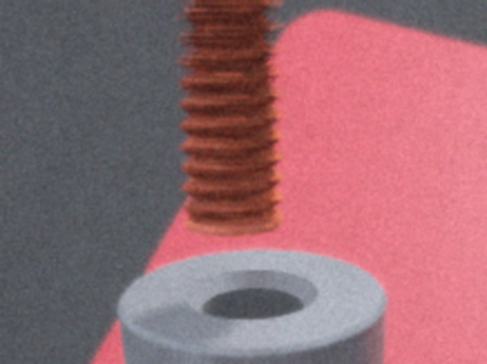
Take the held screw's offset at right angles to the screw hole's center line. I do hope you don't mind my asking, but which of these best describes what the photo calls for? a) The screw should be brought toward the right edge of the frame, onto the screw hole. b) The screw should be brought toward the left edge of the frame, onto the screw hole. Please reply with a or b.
a
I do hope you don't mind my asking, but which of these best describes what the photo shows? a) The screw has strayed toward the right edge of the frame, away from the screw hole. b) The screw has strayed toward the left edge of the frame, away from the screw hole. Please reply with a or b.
b
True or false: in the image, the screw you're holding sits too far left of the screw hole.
True
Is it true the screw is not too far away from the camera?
Yes
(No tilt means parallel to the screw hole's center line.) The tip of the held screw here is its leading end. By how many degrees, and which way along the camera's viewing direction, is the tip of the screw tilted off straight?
6° toward the camera
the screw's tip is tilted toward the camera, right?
yes
